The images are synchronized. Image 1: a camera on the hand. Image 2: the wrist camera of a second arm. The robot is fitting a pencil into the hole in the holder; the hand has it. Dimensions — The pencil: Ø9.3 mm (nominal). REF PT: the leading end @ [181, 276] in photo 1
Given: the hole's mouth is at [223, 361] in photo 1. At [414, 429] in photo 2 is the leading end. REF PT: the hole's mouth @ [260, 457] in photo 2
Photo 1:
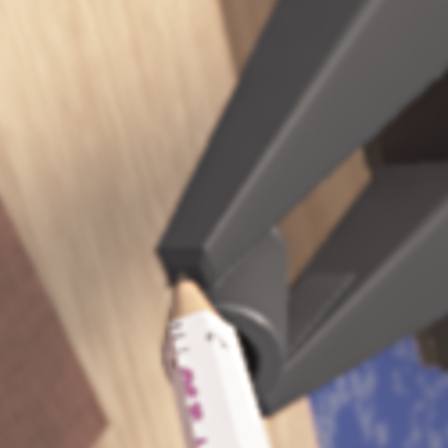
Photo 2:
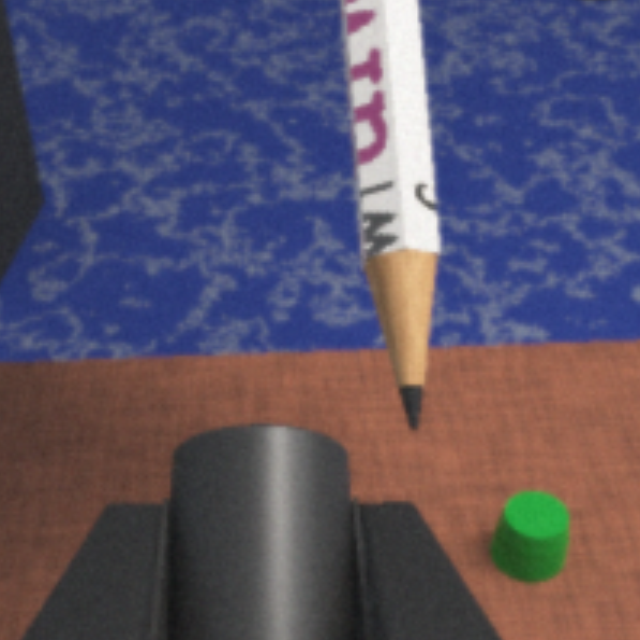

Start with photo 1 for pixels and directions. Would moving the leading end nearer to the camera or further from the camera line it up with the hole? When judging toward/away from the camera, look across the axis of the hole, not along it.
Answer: Further
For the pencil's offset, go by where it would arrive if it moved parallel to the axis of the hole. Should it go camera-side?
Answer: No.
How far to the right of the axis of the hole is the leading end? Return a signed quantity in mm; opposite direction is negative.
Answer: -7.7
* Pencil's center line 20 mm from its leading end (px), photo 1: [199, 347]
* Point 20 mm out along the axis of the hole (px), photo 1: [214, 436]
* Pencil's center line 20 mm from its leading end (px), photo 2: [399, 251]
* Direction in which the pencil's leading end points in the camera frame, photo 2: [0.07, 0.99, -0.14]
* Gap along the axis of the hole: 3.1 mm
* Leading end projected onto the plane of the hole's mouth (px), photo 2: [415, 456]
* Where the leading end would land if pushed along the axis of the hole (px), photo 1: [183, 266]
